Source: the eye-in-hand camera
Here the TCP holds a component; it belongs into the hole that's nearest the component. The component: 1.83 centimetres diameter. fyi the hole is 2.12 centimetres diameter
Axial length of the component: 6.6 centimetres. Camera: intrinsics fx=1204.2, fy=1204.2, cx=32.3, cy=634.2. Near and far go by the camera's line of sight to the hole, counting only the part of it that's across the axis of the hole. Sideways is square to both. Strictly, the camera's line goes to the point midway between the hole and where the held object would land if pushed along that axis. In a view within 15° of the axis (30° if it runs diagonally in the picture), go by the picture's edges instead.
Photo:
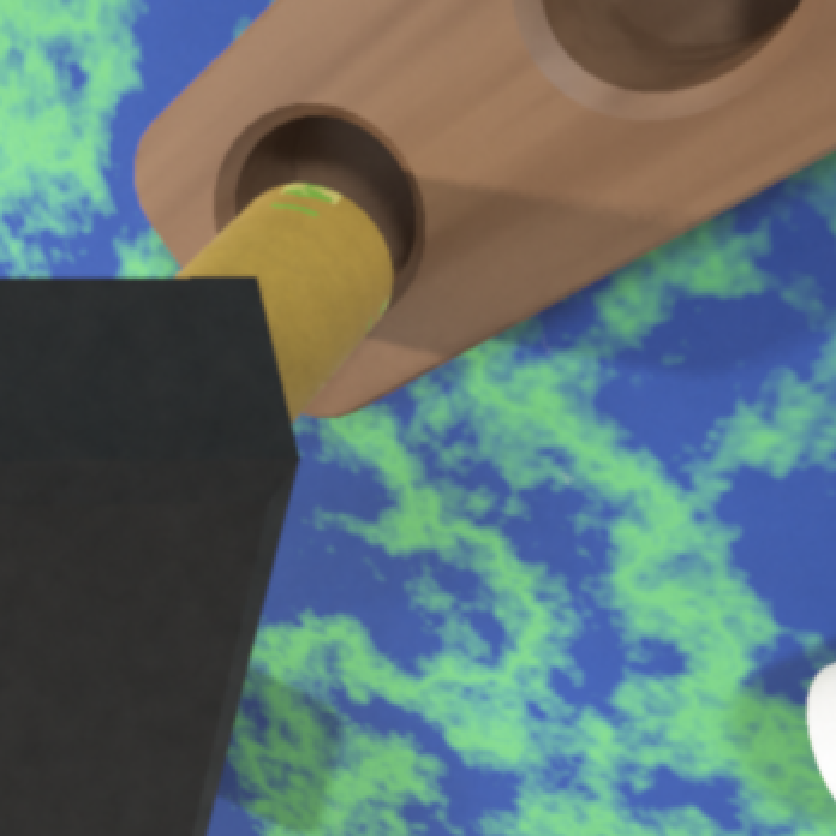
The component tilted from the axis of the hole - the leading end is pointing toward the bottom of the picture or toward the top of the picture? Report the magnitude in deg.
4.3 degrees up
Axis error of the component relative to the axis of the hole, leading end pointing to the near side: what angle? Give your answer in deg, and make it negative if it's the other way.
2.8
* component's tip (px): (311, 266)
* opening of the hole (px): (314, 223)
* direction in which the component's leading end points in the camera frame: [0.57, -0.64, 0.52]
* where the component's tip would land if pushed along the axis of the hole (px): (328, 251)
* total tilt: 5.1 degrees
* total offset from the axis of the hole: 3.4 mm
